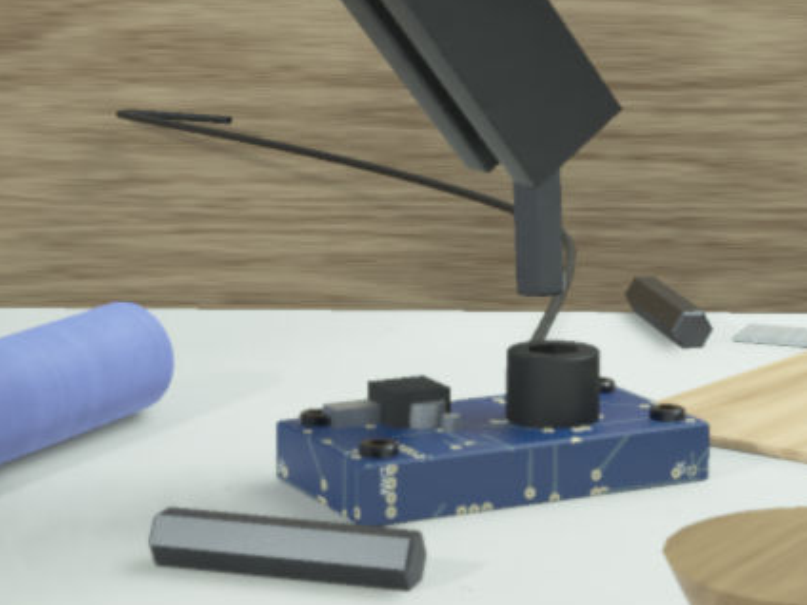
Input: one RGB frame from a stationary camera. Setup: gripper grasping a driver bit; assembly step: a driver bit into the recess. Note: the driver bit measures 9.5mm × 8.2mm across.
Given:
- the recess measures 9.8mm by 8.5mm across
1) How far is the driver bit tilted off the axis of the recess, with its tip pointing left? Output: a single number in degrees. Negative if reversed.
-3

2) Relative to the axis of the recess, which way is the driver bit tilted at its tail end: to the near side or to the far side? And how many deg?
Far side, 3°

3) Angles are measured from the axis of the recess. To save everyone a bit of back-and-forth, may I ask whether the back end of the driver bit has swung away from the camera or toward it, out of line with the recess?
Away

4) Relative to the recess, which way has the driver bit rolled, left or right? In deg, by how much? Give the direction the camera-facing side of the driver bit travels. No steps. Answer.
Left, 1°

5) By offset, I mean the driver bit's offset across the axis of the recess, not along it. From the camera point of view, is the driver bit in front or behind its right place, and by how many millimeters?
Behind, 4.4 mm
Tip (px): [540, 293]
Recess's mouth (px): [553, 348]
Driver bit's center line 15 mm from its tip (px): [537, 209]
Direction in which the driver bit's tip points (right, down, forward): [0.03, 1.00, 0.08]
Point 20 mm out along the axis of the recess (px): [555, 236]
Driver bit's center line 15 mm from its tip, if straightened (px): [542, 209]
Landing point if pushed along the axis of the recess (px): [540, 343]
